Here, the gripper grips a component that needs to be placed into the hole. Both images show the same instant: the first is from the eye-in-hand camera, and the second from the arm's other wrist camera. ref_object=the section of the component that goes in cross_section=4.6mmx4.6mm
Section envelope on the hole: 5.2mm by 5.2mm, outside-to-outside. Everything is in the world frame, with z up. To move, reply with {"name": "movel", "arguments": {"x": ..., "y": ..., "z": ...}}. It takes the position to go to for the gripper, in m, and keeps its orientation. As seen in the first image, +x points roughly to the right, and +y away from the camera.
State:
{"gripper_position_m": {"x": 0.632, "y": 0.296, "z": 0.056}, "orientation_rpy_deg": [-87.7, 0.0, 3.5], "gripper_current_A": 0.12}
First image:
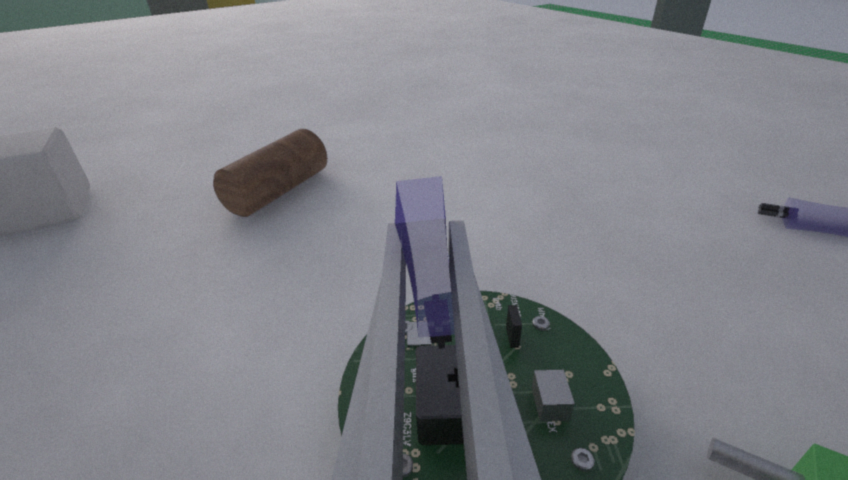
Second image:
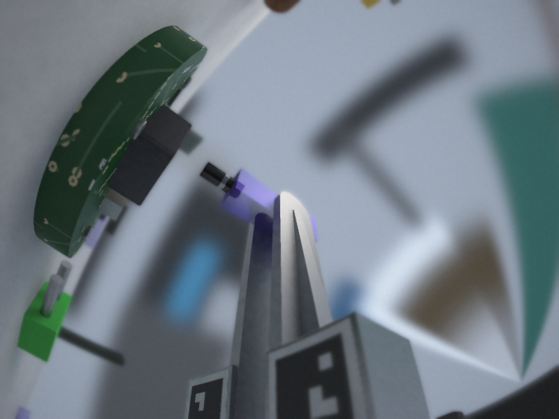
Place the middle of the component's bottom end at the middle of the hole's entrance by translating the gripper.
{"name": "movel", "arguments": {"x": 0.636, "y": 0.294, "z": 0.047}}
